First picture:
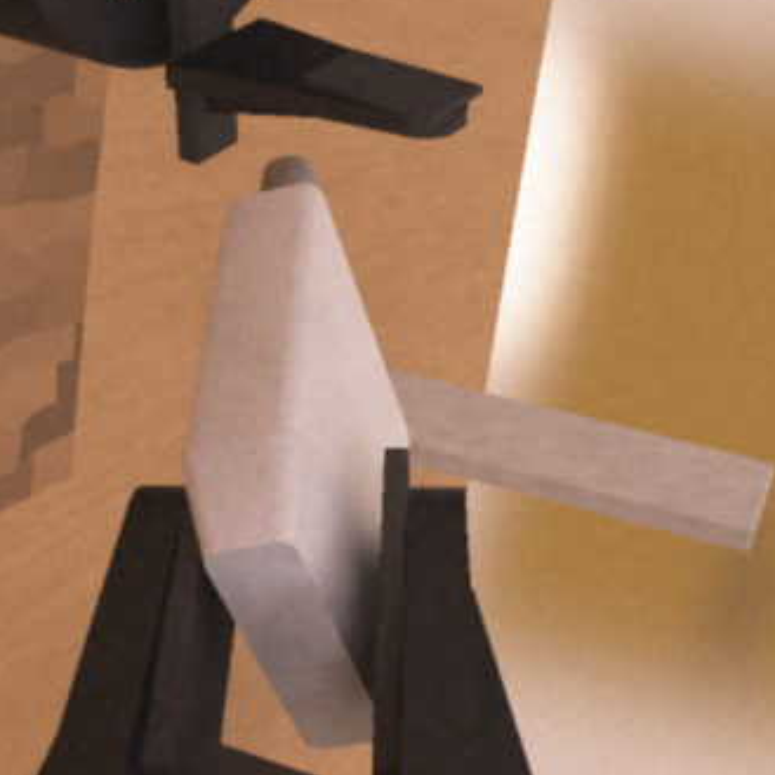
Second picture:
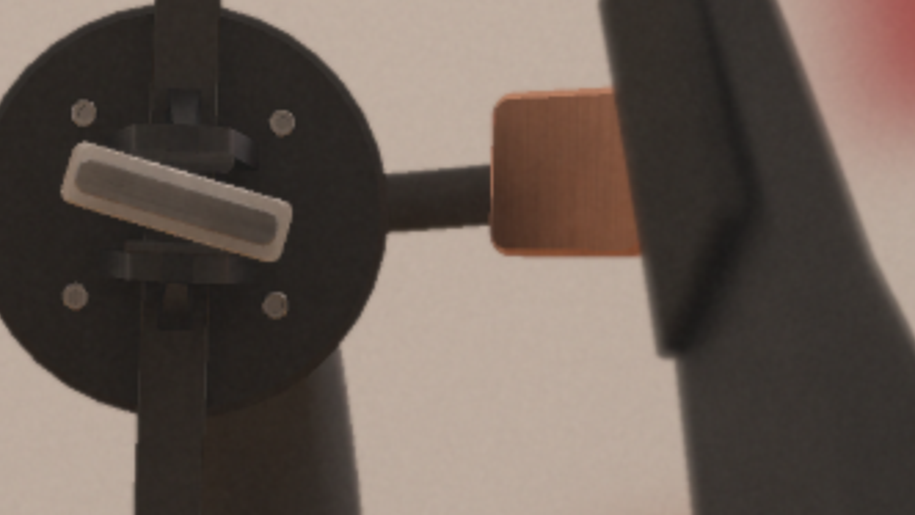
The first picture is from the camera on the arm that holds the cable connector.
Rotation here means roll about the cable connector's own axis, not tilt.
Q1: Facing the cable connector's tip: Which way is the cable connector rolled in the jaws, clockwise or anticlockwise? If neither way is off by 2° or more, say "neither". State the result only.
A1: clockwise

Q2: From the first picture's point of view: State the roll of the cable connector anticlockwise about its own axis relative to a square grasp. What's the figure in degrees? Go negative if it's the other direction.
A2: 14
